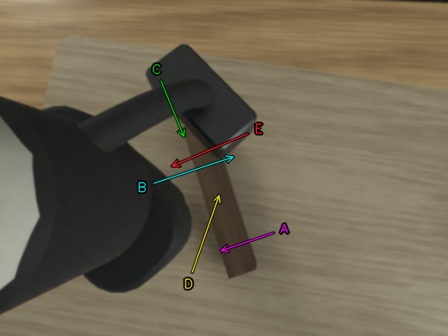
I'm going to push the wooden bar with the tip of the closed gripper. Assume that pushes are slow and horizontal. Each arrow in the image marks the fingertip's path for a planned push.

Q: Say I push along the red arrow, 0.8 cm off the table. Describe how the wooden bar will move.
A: It slides, and turns counterclockwise by about 40° (seen from above).
